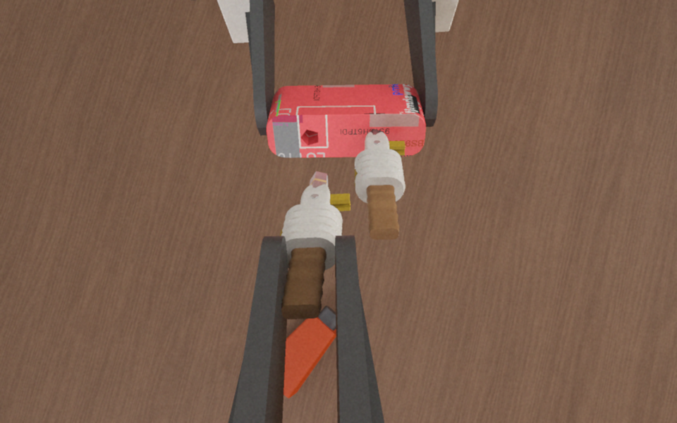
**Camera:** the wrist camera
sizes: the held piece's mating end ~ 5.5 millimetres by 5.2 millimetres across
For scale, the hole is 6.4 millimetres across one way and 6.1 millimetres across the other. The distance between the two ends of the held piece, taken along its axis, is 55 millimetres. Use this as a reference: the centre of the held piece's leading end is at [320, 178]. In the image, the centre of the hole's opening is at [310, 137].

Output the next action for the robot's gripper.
Swing the held piece's tail end 2° right and 7° to the far side, pivoting on its tip. Turn it 4° clockwise, as seen from its tail end. Move the held piece 4.1 mm left and 3.1 mm to the far side. Then slide it straight in.
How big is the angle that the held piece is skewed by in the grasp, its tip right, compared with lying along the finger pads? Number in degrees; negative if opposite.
4
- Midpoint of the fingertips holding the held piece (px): [310, 247]
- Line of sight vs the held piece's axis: 29°
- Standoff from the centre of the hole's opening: 27.3 mm
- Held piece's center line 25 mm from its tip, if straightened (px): [316, 236]
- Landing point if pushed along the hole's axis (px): [323, 130]
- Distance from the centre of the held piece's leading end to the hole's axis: 5.2 mm
